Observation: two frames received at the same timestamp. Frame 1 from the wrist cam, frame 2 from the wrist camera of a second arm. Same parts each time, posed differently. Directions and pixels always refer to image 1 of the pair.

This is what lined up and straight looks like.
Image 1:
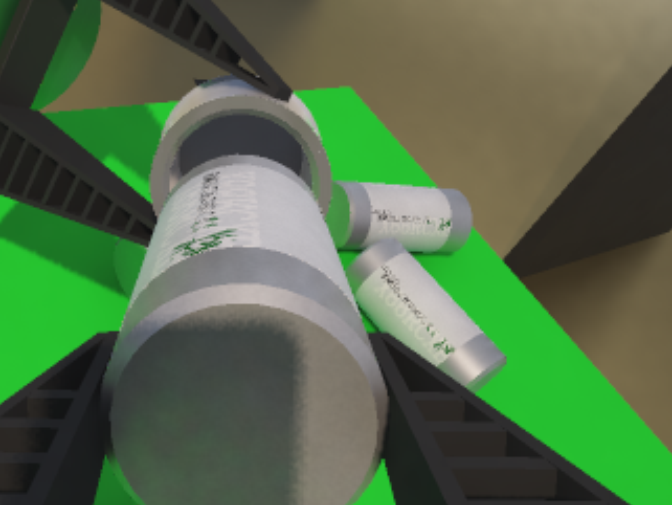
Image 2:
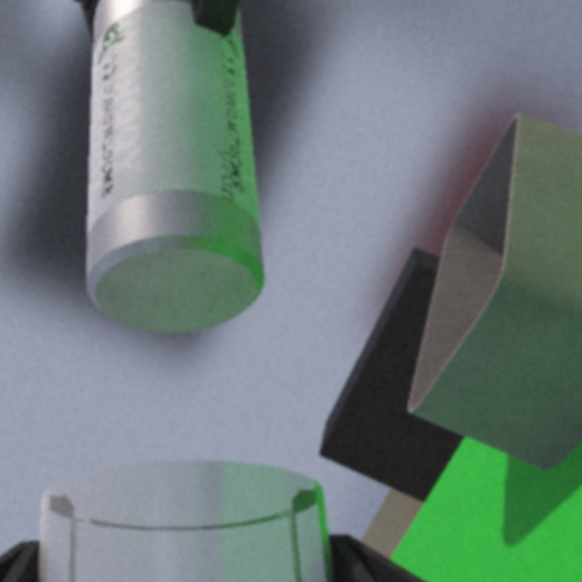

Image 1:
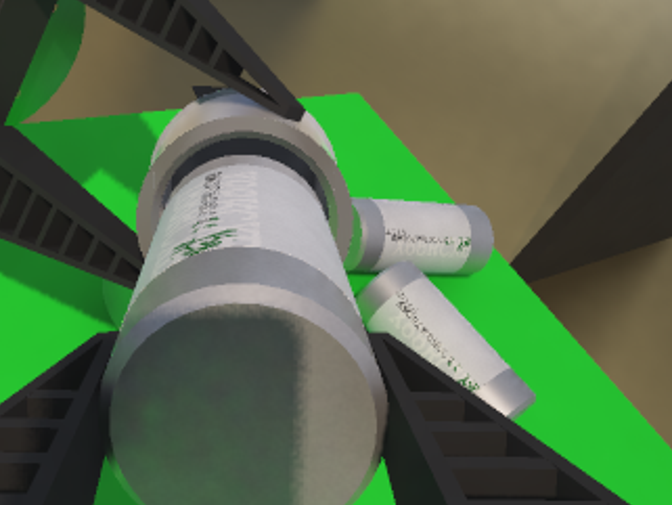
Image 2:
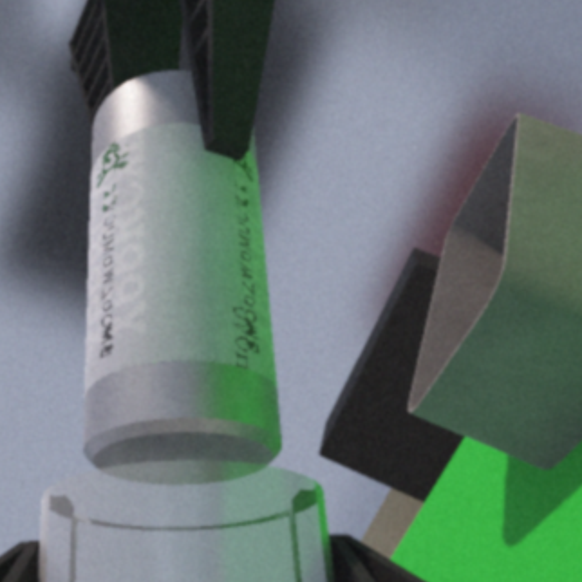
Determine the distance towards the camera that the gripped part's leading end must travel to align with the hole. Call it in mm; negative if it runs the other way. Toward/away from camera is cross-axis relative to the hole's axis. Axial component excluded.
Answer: 0.3

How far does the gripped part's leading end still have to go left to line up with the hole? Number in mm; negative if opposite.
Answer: -0.2

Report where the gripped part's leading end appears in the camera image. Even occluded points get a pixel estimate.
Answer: (243, 234)

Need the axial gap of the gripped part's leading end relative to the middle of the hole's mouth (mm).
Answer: 8.4 mm
